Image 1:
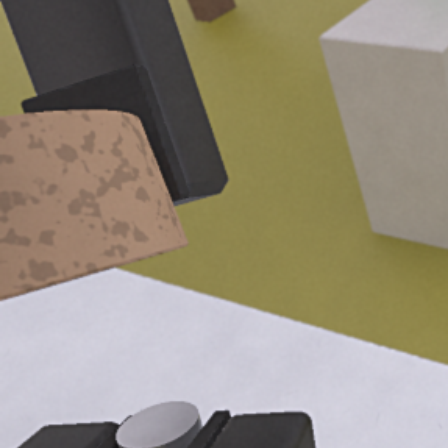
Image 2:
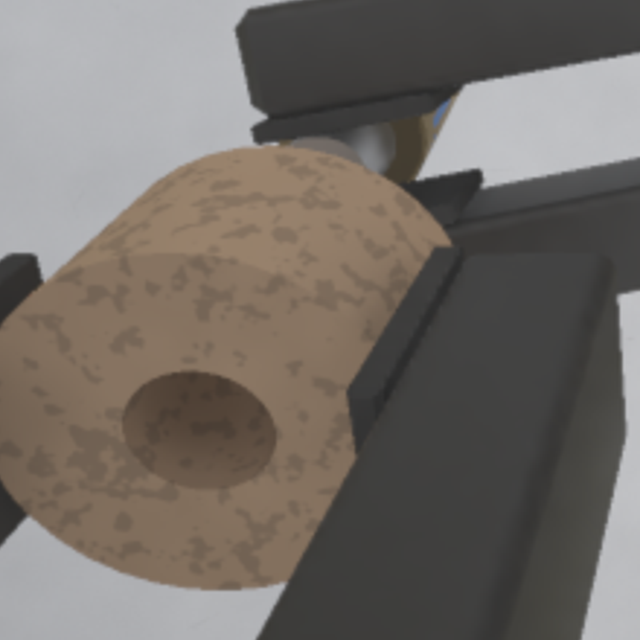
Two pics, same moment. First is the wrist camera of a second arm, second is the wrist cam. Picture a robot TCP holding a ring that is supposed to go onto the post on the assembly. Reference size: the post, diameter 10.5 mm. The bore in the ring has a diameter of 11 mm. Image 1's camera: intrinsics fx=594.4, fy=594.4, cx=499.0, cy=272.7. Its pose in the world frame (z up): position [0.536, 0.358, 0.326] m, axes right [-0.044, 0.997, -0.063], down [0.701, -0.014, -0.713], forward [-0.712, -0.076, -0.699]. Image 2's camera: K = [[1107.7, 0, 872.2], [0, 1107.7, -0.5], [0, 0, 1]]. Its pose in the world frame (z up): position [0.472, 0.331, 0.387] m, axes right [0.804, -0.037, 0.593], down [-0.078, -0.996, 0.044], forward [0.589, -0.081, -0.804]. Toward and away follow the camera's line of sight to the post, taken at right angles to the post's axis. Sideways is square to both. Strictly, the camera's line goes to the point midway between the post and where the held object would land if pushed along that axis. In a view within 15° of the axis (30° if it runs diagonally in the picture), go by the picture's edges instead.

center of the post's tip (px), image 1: (158, 423)
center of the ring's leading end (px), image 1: (56, 284)
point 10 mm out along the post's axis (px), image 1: (138, 364)
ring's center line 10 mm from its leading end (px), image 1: (22, 206)
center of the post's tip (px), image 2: (317, 185)
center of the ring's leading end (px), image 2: (294, 299)
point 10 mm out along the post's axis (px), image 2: (298, 205)
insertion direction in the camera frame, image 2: [-0.29, -0.05, 0.95]
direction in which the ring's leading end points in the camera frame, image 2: [-0.08, -0.33, 0.94]
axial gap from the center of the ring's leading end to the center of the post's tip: 22.9 mm
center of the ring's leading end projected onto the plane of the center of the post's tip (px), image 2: (337, 236)
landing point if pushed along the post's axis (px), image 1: (111, 430)
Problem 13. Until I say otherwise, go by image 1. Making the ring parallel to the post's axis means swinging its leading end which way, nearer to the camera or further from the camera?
further
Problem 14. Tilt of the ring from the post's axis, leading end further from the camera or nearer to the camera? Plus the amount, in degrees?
nearer, 20.2 degrees
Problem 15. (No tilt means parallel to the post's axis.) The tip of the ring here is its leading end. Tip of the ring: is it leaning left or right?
Right.
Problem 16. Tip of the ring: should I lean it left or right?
Left.
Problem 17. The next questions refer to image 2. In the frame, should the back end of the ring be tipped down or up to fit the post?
up
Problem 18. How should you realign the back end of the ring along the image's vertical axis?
Tilt it up
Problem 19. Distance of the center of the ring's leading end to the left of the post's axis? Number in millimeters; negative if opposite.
-1.9
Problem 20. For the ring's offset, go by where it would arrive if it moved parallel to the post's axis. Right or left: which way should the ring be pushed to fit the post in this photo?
It should be pushed to the left.
